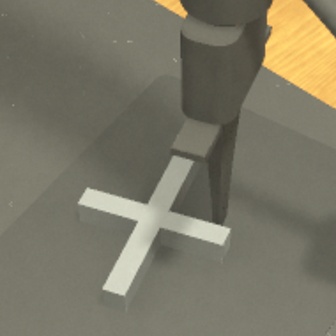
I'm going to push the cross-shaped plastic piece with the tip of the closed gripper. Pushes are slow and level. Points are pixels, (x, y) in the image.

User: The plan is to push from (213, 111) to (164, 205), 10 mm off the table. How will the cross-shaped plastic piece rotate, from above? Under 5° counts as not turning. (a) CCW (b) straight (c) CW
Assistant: b

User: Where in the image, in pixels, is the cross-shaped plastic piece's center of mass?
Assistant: (153, 224)

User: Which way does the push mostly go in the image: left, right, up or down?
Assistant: down
